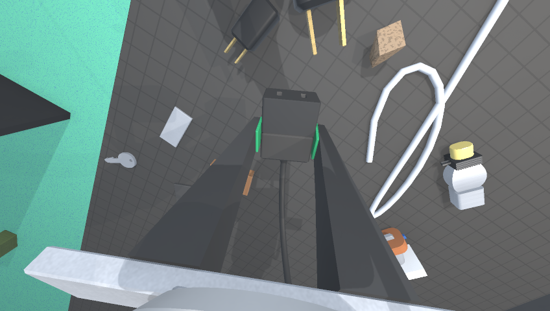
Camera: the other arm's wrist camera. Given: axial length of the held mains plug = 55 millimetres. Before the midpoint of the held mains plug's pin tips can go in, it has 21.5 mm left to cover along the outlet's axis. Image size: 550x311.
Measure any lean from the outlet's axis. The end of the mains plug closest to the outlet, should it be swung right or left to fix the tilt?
It should be swung left.
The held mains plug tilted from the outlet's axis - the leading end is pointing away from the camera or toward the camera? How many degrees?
4 degrees away
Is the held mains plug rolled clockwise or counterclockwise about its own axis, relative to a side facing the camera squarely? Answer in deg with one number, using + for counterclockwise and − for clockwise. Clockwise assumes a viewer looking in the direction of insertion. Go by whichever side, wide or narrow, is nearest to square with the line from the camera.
10
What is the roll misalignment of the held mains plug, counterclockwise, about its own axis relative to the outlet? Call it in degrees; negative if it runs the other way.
1
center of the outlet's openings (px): [291, 94]
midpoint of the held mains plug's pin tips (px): [328, 50]
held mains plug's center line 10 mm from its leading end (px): [325, 24]
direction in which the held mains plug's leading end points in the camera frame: [0.27, 0.80, 0.53]
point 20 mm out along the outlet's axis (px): [296, 51]
